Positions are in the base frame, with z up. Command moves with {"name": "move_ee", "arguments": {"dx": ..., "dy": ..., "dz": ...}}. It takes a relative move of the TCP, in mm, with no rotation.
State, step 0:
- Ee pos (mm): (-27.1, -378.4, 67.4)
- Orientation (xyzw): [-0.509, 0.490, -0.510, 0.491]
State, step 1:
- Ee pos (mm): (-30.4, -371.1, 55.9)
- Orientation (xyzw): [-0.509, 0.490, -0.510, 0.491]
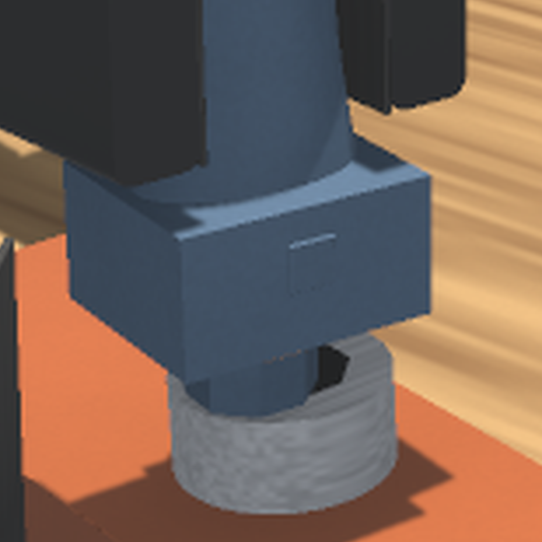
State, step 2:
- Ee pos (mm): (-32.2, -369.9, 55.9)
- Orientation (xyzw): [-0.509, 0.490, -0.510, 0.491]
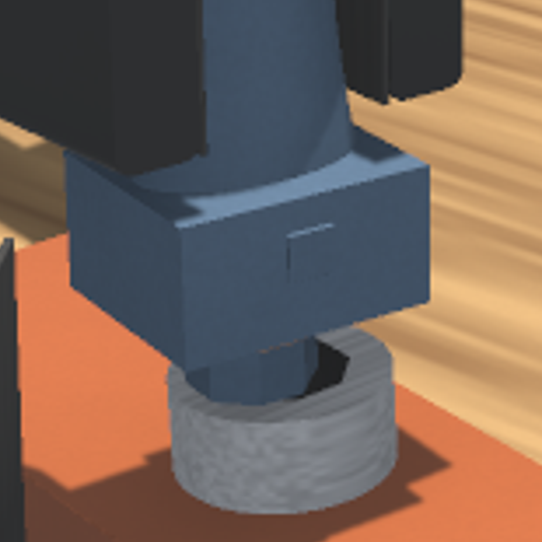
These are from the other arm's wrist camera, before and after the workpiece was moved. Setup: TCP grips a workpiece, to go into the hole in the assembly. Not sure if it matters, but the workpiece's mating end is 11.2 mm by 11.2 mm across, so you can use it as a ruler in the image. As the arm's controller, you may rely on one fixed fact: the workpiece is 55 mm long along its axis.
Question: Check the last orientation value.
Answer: [-0.509, 0.490, -0.510, 0.491]
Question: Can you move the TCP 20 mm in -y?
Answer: {"name": "move_ee", "arguments": {"dx": 0.0, "dy": -20.0, "dz": 0.0}}
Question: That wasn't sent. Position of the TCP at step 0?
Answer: (-27.1, -378.4, 67.4)
